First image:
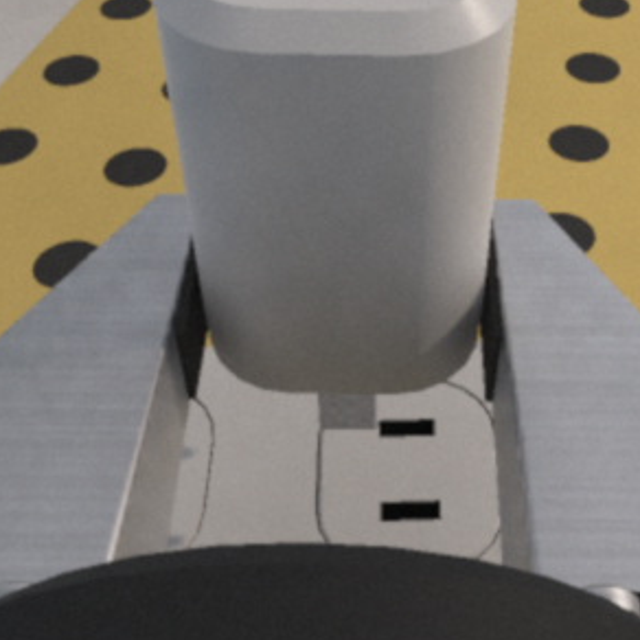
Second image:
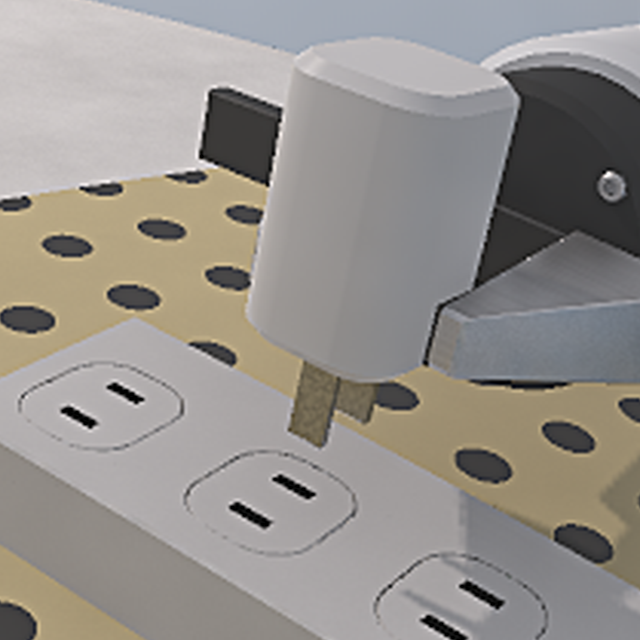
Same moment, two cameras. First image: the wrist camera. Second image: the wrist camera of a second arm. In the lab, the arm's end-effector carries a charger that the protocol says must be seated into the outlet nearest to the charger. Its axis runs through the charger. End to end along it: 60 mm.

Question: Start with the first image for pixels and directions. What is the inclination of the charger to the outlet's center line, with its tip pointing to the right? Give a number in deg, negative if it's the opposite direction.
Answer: -1

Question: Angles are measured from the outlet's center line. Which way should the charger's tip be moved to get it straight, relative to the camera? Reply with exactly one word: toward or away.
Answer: toward
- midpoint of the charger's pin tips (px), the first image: (350, 380)
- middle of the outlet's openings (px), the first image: (408, 467)
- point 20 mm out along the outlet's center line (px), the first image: (408, 368)
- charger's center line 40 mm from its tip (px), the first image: (344, 114)
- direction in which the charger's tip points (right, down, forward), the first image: [-0.03, 0.72, 0.69]
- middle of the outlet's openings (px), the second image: (272, 500)
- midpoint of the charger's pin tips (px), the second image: (329, 427)
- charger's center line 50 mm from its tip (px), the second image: (398, 128)
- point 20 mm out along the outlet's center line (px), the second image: (295, 399)
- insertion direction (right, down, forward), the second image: [-0.11, 0.77, 0.63]
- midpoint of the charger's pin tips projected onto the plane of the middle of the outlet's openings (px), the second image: (306, 520)
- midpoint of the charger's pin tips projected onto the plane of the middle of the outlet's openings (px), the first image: (355, 469)
